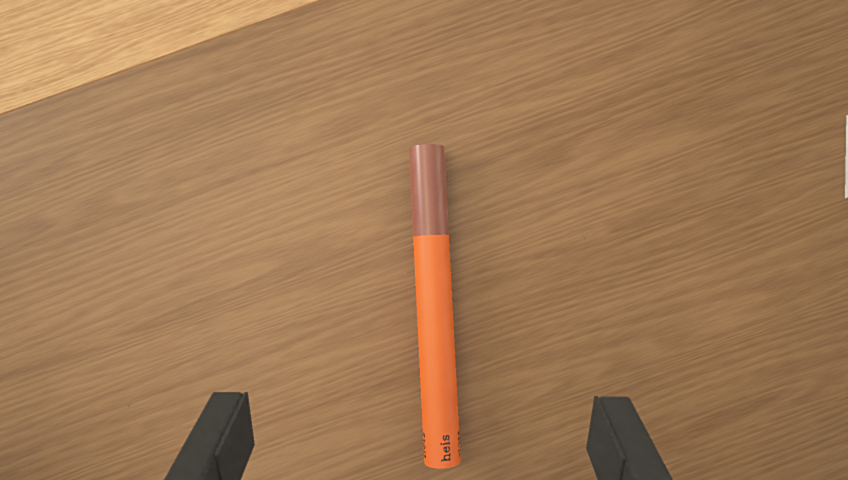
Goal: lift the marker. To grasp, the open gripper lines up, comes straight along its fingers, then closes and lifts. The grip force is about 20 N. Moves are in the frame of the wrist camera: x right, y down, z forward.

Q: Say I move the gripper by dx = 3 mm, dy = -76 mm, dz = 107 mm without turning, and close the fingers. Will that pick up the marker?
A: No.

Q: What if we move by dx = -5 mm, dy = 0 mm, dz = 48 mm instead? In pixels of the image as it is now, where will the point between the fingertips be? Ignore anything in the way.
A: (407, 372)
